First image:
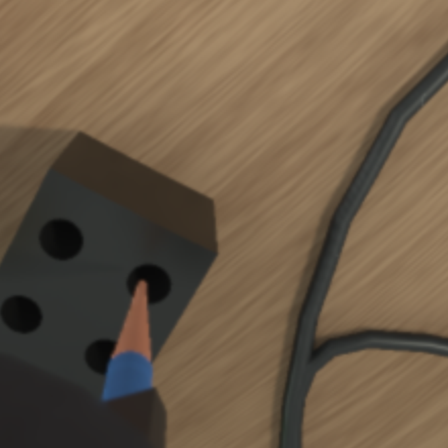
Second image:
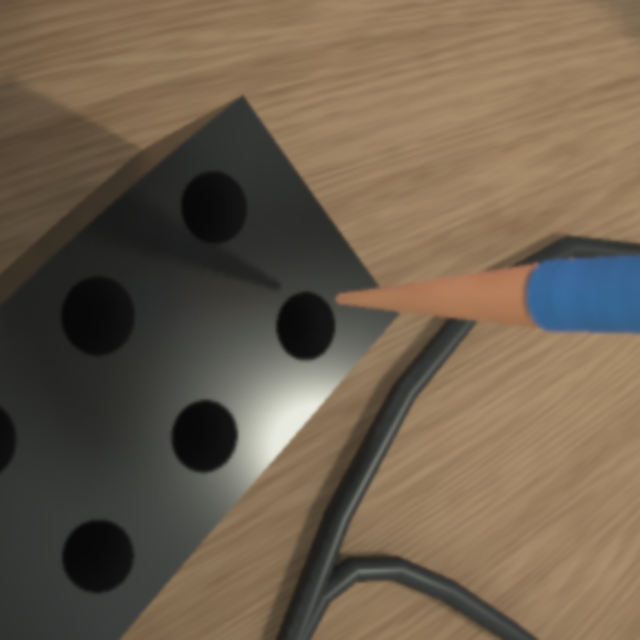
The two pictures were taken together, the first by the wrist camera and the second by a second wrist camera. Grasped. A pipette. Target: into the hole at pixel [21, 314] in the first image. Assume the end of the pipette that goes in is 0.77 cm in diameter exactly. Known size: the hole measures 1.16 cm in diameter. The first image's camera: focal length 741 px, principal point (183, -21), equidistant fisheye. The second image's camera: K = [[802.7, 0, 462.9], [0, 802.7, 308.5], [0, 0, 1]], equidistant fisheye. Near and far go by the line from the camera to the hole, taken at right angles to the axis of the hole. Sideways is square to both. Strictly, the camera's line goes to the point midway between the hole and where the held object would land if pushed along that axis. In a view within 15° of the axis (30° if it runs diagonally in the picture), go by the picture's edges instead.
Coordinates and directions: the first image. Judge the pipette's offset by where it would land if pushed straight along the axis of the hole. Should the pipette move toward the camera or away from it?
away
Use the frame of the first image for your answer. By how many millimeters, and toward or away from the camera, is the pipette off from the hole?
25.4 mm toward the camera.
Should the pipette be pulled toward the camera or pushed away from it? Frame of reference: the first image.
pushed
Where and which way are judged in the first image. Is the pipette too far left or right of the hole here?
right
